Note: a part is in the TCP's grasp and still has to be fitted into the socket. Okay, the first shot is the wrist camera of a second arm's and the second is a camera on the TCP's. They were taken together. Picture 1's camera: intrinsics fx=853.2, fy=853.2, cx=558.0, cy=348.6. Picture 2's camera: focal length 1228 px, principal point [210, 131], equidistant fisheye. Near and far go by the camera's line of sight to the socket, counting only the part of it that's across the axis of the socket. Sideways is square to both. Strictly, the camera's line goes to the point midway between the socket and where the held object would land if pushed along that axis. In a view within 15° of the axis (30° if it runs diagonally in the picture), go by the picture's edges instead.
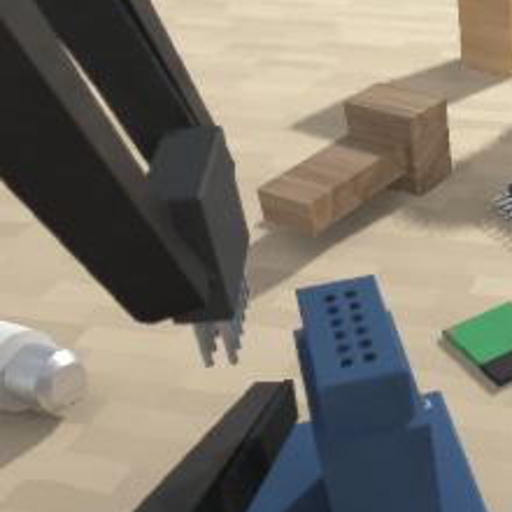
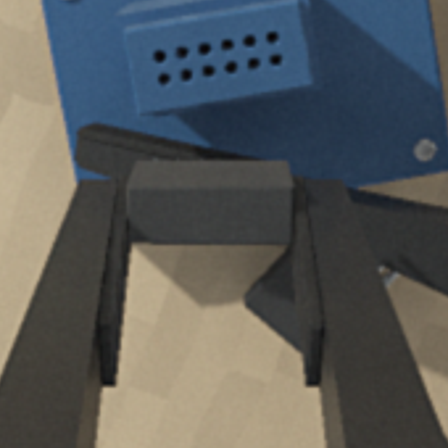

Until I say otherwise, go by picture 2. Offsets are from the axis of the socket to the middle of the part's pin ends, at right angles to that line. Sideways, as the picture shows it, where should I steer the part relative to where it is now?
Further right

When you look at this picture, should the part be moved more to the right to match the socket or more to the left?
right

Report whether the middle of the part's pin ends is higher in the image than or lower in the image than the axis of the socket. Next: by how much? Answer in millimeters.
lower, 18.0 mm

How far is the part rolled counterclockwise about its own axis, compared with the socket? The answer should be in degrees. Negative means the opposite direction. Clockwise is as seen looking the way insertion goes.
-10

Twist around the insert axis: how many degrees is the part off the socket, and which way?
10°, clockwise

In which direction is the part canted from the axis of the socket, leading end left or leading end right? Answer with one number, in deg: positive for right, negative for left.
0

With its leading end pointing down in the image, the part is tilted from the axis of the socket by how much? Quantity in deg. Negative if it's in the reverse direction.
1

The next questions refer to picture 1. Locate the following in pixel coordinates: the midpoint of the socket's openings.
[347, 326]

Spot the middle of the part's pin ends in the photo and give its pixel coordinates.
[229, 327]

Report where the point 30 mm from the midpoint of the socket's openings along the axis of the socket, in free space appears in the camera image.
[314, 152]

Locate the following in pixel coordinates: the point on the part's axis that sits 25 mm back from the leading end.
[187, 183]

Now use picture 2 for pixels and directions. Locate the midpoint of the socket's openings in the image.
[218, 58]

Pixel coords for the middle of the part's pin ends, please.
[212, 175]

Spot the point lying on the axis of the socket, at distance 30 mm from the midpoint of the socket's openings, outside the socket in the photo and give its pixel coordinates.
[216, 83]

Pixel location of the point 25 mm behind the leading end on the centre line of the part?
[210, 210]

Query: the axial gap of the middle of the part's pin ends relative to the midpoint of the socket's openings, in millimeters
1.5 mm

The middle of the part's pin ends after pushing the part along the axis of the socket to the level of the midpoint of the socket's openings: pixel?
[212, 173]

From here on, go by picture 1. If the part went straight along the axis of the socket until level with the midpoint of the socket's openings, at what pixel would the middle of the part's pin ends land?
[231, 335]
